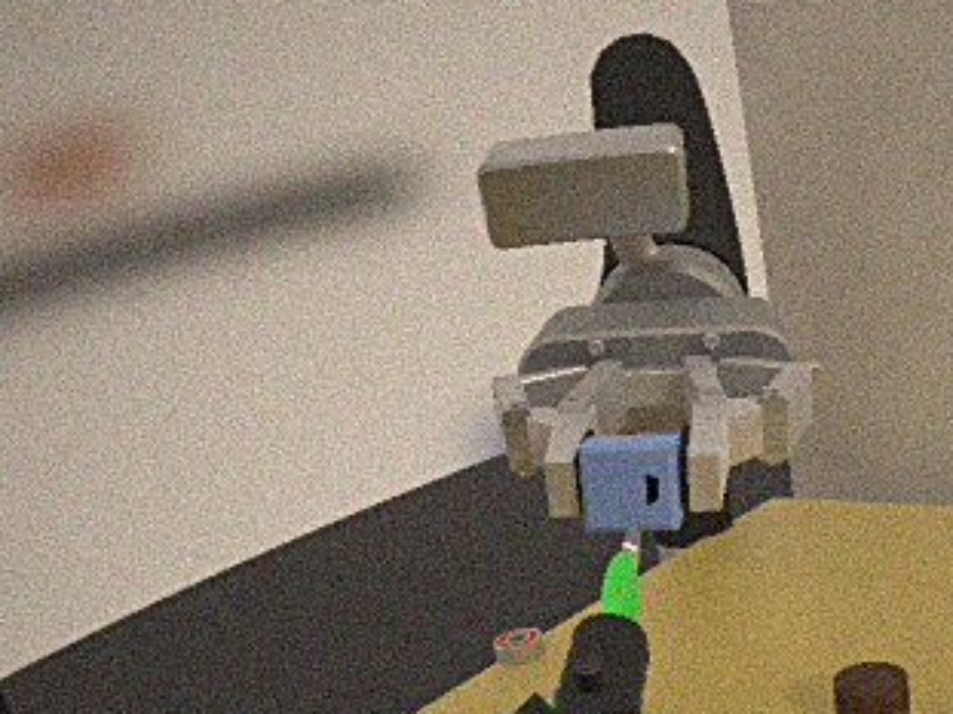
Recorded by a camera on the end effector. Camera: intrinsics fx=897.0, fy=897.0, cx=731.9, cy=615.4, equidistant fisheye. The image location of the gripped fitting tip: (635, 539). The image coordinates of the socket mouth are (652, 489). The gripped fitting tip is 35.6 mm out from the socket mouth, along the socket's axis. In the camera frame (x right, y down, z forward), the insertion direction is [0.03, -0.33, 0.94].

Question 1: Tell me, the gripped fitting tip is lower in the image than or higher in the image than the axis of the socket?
lower
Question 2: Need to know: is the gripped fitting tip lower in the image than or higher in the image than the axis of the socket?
lower
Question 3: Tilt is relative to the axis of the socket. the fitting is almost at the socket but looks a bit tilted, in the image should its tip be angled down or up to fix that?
its tip should be angled down.
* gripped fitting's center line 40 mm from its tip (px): (606, 669)
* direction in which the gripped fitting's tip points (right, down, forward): [0.01, -0.54, 0.84]
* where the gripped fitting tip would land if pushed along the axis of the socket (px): (656, 498)
